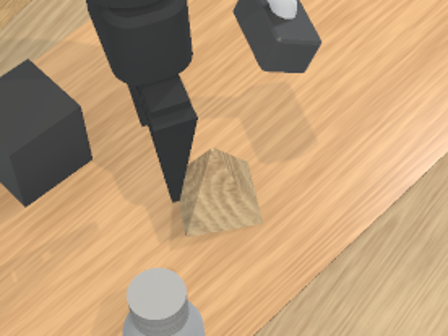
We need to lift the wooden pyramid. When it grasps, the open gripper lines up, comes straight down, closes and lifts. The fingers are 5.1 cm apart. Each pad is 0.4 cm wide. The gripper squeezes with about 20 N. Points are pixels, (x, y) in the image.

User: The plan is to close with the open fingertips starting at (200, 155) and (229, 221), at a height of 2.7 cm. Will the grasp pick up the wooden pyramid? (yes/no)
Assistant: yes
